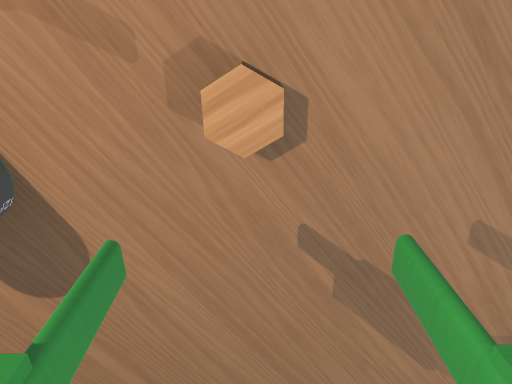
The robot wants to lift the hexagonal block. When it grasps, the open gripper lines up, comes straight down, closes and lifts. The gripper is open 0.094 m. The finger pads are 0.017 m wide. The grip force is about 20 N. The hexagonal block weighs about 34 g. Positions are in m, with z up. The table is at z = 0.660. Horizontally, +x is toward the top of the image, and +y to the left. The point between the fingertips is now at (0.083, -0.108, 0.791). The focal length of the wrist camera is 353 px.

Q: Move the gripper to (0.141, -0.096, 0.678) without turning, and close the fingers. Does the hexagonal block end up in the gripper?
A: No

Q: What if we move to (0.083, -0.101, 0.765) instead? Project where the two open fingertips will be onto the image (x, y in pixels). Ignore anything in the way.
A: (129, 222) and (352, 217)

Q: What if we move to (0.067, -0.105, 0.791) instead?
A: (122, 294) and (376, 289)

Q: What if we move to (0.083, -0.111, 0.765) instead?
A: (154, 222) and (377, 217)

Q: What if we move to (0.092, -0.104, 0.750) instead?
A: (142, 188) and (352, 184)

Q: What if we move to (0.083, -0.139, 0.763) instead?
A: (219, 220) and (440, 216)
